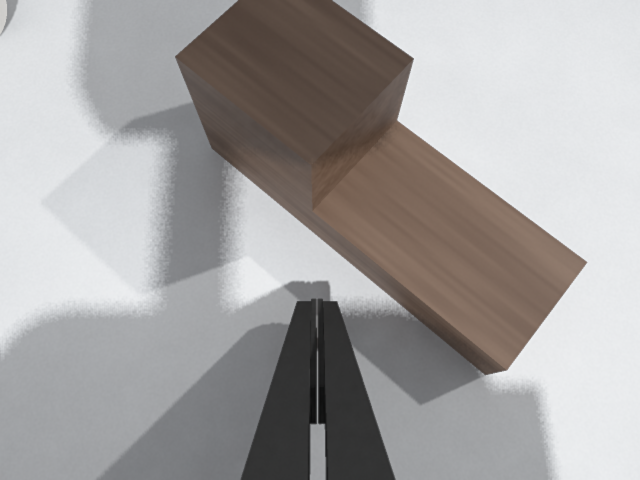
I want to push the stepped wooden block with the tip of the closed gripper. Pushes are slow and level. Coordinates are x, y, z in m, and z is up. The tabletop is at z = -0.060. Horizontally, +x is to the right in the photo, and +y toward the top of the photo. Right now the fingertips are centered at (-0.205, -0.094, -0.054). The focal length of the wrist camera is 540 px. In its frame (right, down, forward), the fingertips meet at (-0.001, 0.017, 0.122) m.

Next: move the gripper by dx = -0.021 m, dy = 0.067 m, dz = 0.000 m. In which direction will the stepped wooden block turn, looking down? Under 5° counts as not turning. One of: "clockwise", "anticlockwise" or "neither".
clockwise

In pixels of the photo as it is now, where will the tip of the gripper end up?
(239, 61)

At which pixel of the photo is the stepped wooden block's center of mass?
(351, 160)

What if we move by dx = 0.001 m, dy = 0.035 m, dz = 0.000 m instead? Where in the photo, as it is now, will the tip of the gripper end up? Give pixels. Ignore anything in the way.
(321, 173)

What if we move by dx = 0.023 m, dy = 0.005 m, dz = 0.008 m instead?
(424, 287)

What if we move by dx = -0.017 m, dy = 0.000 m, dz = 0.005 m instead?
(238, 311)

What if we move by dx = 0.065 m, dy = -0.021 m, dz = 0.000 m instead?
(619, 415)

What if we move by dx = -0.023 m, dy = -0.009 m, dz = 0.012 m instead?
(199, 352)
